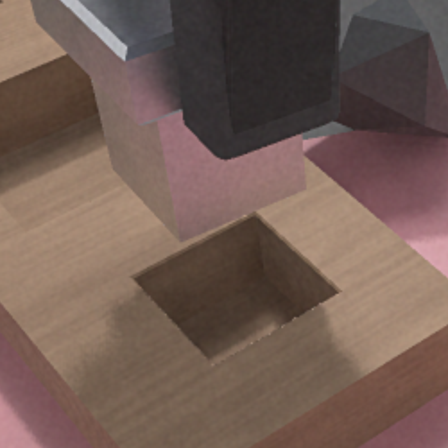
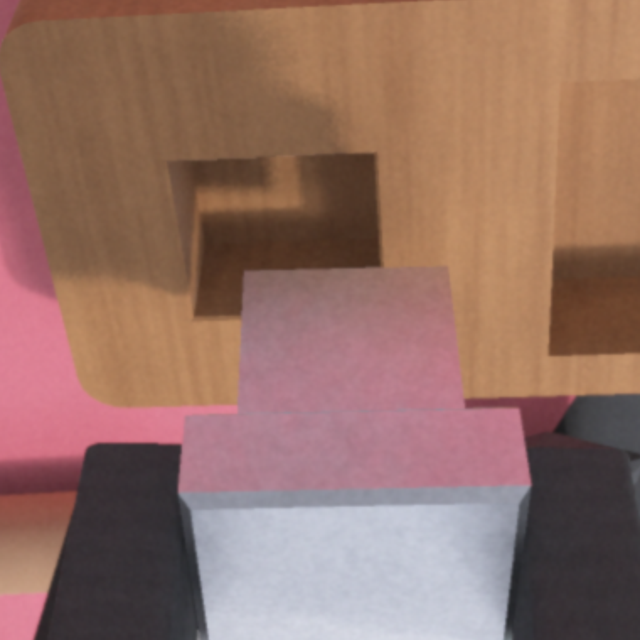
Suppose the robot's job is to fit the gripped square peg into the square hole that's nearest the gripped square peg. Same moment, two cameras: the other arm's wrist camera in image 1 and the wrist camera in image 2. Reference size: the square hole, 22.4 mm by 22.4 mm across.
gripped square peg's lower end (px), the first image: [208, 179]
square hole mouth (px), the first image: [235, 284]
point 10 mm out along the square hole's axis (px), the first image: [225, 234]
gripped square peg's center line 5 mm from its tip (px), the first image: [204, 150]
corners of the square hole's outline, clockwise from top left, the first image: [132, 277], [254, 213], [339, 291], [213, 363]
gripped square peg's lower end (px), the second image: [347, 340]
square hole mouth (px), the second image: [279, 241]
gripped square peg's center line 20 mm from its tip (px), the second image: [352, 492]
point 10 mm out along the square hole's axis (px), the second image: [274, 299]
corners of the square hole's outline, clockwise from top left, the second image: [166, 163], [374, 154], [383, 312], [193, 319]
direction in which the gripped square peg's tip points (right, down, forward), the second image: [0.00, -0.67, 0.74]
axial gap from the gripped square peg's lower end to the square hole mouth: 13.8 mm
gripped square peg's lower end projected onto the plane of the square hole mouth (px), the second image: [348, 257]
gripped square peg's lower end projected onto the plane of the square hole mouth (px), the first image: [222, 248]
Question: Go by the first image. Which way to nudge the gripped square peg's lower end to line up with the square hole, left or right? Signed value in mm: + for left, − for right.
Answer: -0.8
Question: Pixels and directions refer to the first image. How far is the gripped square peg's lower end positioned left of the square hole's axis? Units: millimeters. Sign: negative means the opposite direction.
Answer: 0.8
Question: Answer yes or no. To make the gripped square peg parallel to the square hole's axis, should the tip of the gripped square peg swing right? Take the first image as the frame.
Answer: yes
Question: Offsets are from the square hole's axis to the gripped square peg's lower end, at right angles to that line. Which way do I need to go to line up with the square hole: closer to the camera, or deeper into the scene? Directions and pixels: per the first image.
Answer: Closer to the camera.
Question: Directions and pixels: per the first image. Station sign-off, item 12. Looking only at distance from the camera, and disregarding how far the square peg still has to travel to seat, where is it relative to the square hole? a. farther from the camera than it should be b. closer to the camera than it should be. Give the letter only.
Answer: a
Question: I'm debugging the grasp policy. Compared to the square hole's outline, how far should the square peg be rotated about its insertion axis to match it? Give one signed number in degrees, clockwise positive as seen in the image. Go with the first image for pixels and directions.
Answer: -2.8°
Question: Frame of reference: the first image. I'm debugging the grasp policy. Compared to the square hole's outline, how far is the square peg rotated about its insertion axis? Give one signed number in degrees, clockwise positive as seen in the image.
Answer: 2.8°
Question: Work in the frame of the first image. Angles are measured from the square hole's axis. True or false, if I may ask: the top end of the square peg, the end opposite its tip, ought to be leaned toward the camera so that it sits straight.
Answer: True
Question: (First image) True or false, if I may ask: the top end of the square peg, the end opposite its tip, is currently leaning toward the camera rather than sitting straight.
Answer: False
